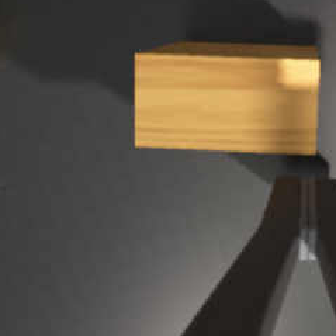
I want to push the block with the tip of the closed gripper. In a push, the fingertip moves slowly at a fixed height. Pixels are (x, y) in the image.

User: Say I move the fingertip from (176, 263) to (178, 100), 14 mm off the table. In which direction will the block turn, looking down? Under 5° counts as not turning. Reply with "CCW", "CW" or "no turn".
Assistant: CW
